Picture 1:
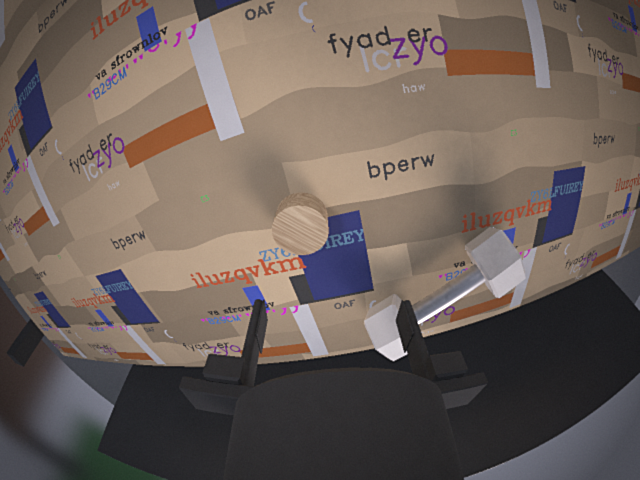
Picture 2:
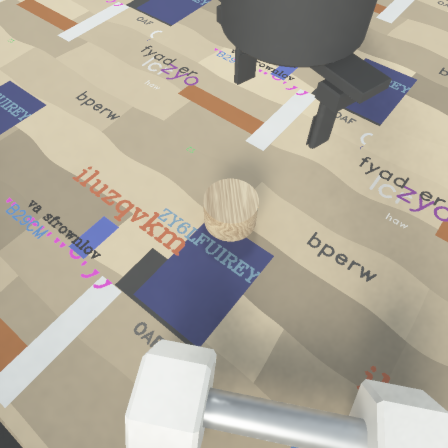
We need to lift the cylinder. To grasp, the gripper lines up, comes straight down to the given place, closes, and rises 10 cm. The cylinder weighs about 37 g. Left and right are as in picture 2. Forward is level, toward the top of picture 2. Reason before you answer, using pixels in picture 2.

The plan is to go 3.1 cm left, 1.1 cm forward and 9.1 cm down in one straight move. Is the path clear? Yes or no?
Path of the gripper's tip: (278, 108) to (227, 183)
Height above the table: 14.2 cm to 5.1 cm
Nothing is in the way.
Answer: Yes
